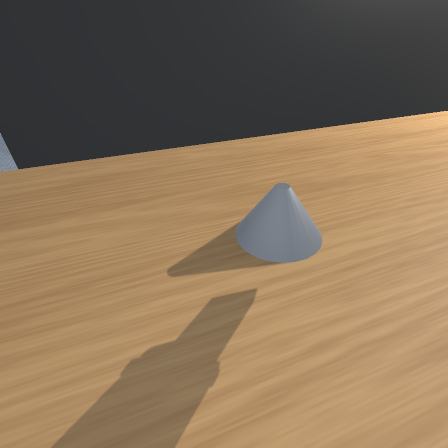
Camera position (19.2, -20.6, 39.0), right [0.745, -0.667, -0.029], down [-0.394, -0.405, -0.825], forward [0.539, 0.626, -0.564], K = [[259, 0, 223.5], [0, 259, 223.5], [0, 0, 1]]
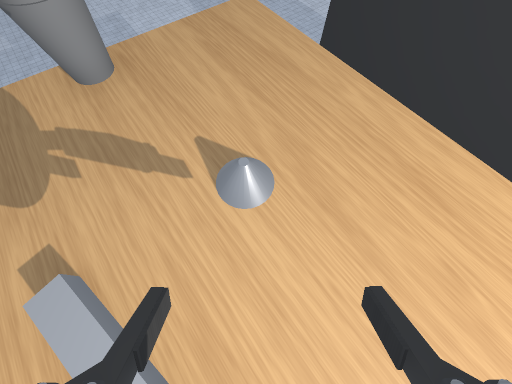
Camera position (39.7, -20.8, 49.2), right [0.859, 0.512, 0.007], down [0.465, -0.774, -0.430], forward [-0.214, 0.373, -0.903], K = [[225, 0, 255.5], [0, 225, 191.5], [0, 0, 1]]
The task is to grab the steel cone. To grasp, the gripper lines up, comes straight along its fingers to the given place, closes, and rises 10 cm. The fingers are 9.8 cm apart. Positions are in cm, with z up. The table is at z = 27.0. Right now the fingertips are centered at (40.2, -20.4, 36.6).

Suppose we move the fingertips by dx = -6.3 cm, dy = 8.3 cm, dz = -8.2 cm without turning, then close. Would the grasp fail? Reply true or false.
true

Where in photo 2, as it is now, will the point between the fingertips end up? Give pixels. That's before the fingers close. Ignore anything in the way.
(249, 187)

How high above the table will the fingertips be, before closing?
1.4 cm
